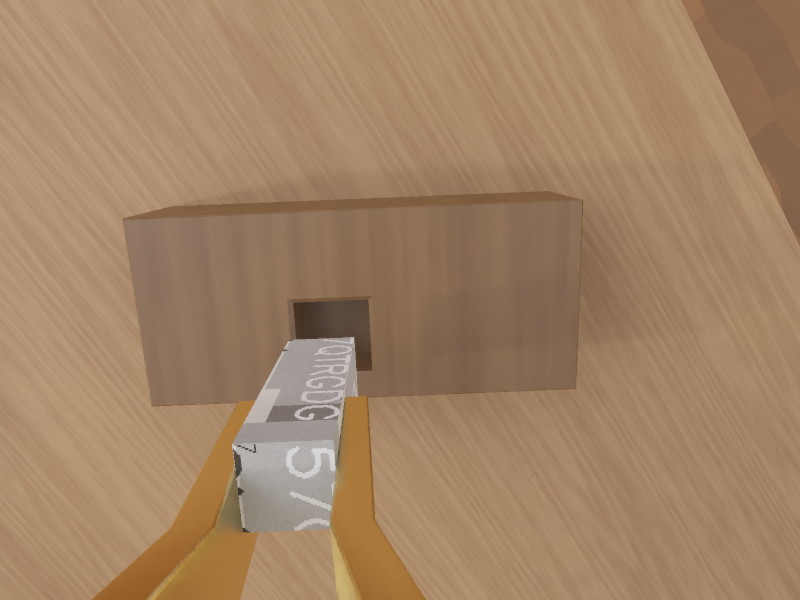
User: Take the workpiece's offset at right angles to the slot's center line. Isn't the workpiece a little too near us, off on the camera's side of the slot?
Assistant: No
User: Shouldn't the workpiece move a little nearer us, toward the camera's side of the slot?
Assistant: Yes
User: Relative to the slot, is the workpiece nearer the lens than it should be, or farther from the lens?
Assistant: Farther
